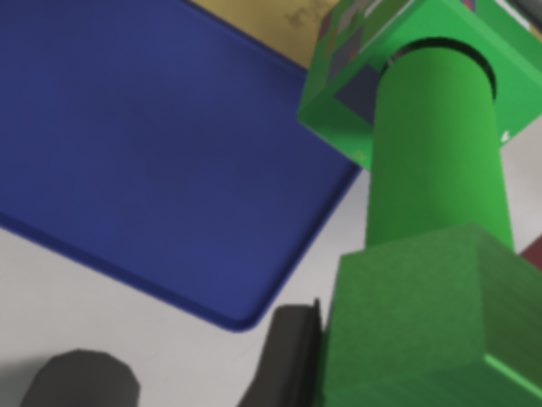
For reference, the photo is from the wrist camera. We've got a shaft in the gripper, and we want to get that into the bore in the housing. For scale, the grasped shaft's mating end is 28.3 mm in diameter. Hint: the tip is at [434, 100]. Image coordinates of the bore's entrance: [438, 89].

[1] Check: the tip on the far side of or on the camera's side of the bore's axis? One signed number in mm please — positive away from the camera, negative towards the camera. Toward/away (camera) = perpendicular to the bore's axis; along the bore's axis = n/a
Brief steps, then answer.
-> Tip at [434, 100], bore at [438, 89]
Gap along the axis ≈ 2.2 mm
Pushed straight in, it lands at [434, 96]
Its miss has a component of 7.2 px away from the camera
Scale that way ≈ 3.44 px/mm
Offset = 7.2 / 3.44 = 2.1 mm
Answer: 2.1

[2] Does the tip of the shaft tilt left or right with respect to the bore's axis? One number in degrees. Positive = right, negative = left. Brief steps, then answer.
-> Tip at [434, 100]
50 mm back along its center line: [438, 221]
If it were straight, that would be at [428, 239]
The difference has a component of 9.1 px right
At about 5.04 px/mm, that's 9.1 / 5.04 = 1.8 mm
Its tail end leans asin(1.8 / 50) = 2° that way, so its tip points left
Answer: -2

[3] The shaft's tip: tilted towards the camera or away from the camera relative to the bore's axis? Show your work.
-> If it were straight, the shaft would be seen about 33° from end-on
It's seen about 28° from end-on
Its tail end leans 33 - 28 = 5° towards the camera, so its tip points away from the camera
Answer: Away

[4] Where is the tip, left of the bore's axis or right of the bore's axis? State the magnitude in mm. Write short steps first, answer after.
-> Tip at [434, 100], bore at [438, 89]
Gap along the axis ≈ 2.2 mm
Pushed straight in, it lands at [434, 96]
Its miss has a component of 3.0 px left
Scale that way ≈ 4.07 px/mm
Offset = 3.0 / 4.07 = 0.7 mm
Answer: Left, 0.7 mm
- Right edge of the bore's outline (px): [496, 91]
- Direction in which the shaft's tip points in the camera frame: [-0.04, -0.58, 0.82]
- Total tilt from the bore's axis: 6°
